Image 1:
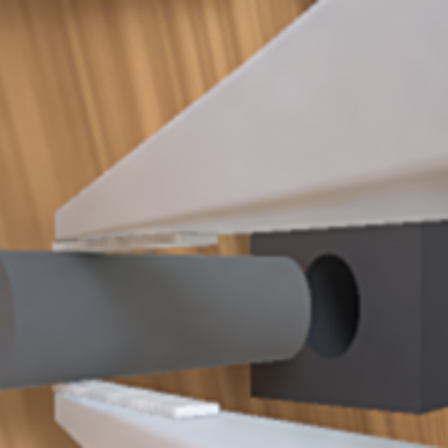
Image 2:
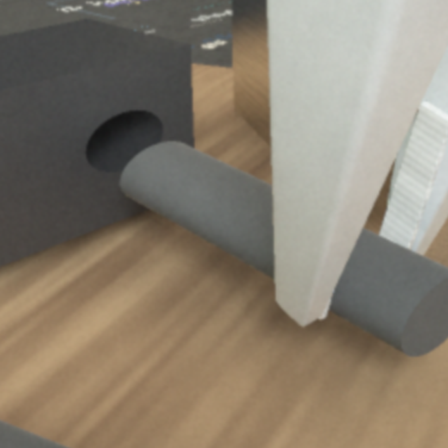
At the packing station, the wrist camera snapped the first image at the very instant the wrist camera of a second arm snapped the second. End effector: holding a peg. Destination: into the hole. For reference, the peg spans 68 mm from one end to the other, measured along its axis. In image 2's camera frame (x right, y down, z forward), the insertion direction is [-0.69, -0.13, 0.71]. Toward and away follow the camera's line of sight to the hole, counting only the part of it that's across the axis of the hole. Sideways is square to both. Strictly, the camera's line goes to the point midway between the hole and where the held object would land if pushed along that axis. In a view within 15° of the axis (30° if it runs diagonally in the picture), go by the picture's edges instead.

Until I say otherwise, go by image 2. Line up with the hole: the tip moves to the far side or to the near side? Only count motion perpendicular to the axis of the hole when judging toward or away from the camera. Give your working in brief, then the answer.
Image 2: tip at [157, 170], hole at [125, 140]
Image 1: tip at [283, 308], hole at [328, 306]
Let g be the gap along the axis, d the offset away from image 2's camera, and s the offset downward in image 2
s ≈ 3.0 mm
In image 2 it looks 8.2 mm out along the axis: 0.64 g + 0.77 d - 0.01 s = 8.2
In image 1 it looks -0.1 mm across the axis (down is positive): 0.81 d - 0.59 s = -0.1
Solving: g = 10.4 mm, d = 2.1 mm
Answer: Near side
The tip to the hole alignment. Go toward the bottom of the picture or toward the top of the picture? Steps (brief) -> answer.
Tip at [157, 170], hole at [125, 140]
Gap along the axis ≈ 10.3 mm
Pushed straight in, it lands at [127, 157]
Its miss has a component of 14.7 px toward the bottom of the picture
Scale that way ≈ 4.85 px/mm
Offset = 14.7 / 4.85 = 3.0 mm
Answer: Up
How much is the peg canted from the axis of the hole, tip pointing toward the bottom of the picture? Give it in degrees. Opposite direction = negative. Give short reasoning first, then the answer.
Tip at [157, 170]
50 mm back along its center line: [347, 267]
If it were straight, that would be at [347, 250]
The difference has a component of 16.7 px toward the bottom of the picture
At about 6.24 px/mm, that's 16.7 / 6.24 = 2.7 mm
Its rear end leans asin(2.7 / 50) = 3° that way, so its tip points toward the top of the picture
Answer: -3
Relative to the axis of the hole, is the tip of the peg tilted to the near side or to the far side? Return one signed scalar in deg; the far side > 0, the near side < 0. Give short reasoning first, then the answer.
Tip at [157, 170]
50 mm back along its center line: [347, 267]
If it were straight, that would be at [347, 250]
The difference has a component of 6.3 px to the far side
At about 3.56 px/mm, that's 6.3 / 3.56 = 1.8 mm
Its rear end leans asin(1.8 / 50) = 2° that way, so its tip points to the near side
Answer: -2
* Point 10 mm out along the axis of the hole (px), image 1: [302, 307]
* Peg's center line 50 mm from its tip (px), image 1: [86, 316]
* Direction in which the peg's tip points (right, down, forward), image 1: [0.75, 0.00, 0.67]
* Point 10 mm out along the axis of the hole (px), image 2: [155, 152]
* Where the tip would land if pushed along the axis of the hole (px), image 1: [310, 306]
